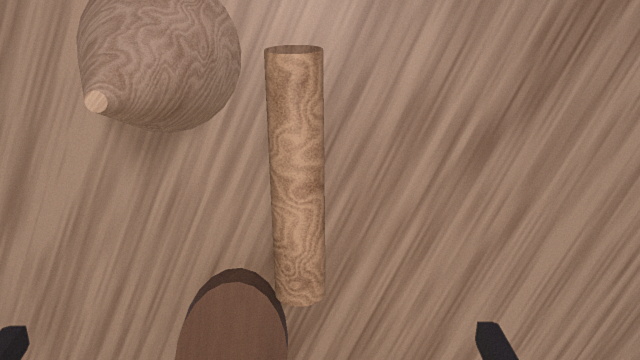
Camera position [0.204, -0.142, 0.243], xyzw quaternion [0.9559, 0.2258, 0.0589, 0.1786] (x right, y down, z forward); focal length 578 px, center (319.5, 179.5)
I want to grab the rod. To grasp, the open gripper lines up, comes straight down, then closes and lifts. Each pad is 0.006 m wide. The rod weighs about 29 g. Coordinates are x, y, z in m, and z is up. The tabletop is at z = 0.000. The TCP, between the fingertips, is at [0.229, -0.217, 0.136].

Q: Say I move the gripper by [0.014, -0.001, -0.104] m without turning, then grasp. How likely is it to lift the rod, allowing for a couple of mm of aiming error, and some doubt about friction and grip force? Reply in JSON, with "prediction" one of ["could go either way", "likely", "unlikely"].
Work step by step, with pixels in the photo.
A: Open fingertips: [177, 185] and [429, 185]
Their height above the table: 0.033 m
Way in: clear.
Between the pads: nothing. They close 0.009 m short of it.
Answer: {"prediction": "unlikely"}
